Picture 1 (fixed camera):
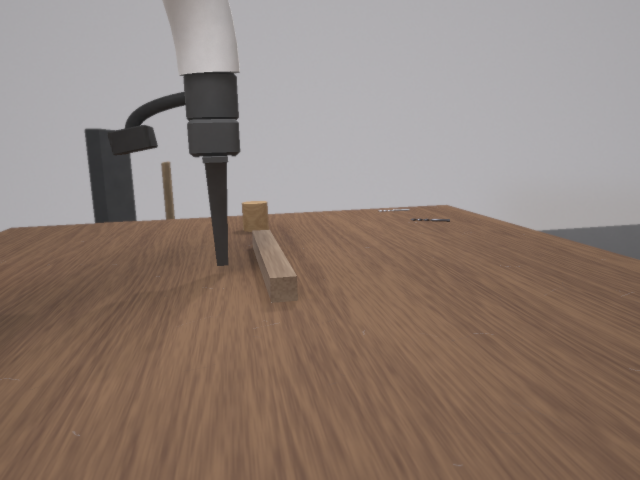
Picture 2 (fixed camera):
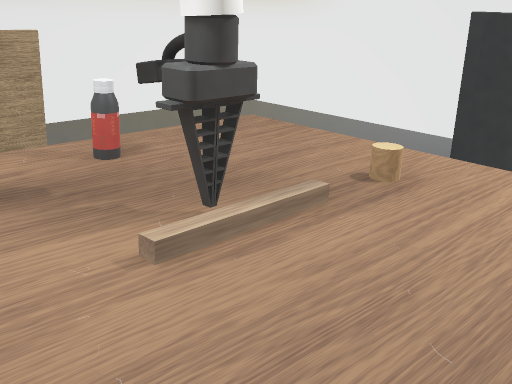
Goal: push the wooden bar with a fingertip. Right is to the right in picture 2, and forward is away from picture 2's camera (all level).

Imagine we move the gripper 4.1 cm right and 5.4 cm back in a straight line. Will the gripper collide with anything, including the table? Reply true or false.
true
